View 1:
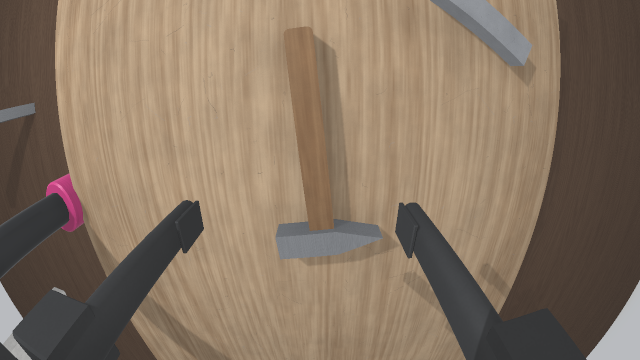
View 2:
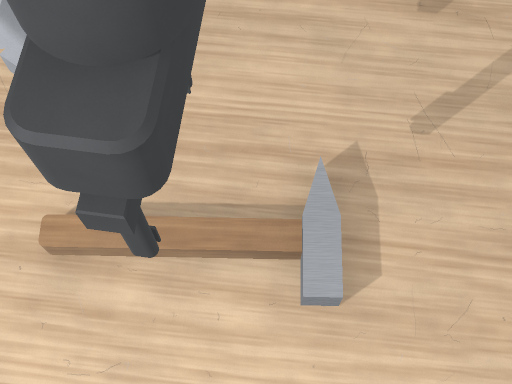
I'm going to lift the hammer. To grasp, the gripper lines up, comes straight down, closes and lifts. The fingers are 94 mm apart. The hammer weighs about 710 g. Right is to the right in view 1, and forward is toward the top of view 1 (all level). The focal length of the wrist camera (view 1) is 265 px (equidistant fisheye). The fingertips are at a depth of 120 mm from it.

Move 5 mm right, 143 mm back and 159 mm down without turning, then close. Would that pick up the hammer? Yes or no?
No

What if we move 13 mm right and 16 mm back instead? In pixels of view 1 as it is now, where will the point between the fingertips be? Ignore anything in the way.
(325, 246)

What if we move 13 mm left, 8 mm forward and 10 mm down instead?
(270, 193)

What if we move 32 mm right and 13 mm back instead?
(364, 241)

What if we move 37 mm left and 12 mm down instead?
(228, 205)

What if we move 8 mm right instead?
(314, 217)

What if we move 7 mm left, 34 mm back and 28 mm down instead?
(291, 245)

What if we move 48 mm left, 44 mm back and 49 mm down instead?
(238, 239)

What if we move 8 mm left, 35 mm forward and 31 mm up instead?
(258, 163)
